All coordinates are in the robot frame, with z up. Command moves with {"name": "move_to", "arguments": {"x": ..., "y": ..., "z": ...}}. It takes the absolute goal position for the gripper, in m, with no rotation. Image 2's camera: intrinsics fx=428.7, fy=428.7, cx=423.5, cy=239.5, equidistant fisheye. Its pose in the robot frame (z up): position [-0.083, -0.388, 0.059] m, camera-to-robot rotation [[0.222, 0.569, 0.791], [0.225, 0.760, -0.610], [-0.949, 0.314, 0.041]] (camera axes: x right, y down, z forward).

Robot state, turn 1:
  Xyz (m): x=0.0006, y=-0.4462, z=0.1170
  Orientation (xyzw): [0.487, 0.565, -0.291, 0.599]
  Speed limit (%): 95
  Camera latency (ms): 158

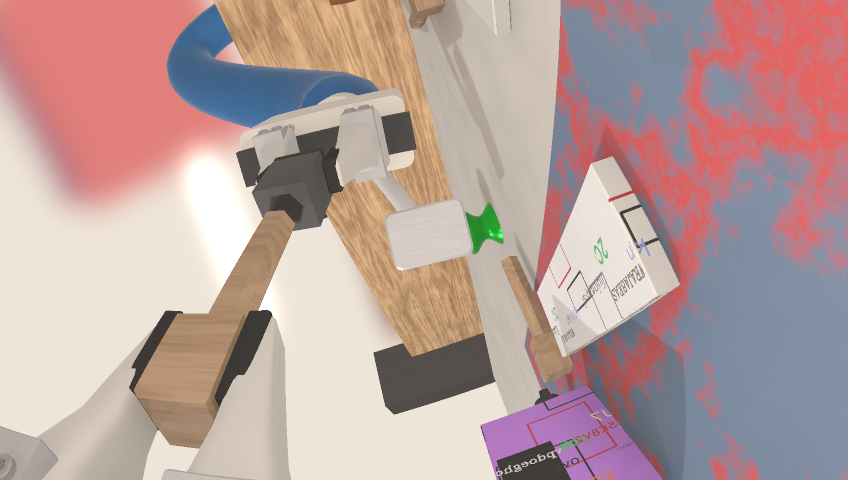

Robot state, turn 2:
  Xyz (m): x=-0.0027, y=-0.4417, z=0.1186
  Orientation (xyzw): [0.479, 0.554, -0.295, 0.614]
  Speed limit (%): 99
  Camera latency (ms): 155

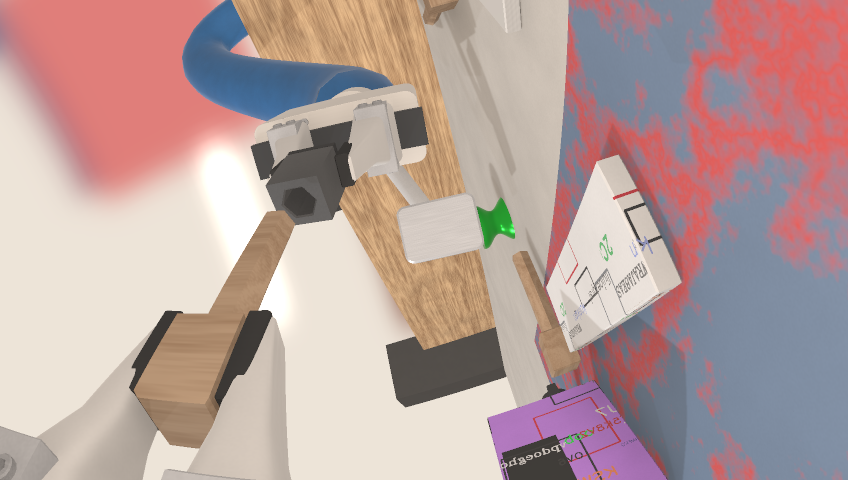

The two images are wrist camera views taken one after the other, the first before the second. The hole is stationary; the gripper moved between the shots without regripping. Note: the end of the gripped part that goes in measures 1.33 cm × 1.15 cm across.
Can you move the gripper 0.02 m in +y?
{"name": "move_to", "arguments": {"x": -0.0027, "y": -0.4217, "z": 0.1186}}
